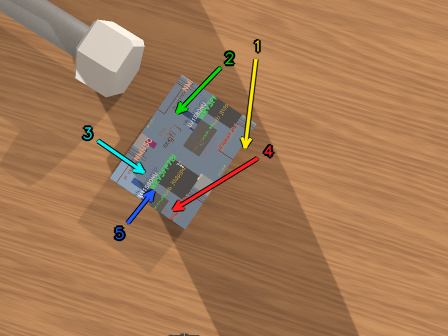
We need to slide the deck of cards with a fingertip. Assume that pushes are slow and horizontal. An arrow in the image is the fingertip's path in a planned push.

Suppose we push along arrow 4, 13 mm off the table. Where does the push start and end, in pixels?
From (256, 158) to (174, 209)

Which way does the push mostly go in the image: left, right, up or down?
left

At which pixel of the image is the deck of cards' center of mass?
(183, 153)

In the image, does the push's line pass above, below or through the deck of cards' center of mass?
Below it

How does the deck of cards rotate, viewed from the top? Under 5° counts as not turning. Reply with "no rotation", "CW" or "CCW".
CW
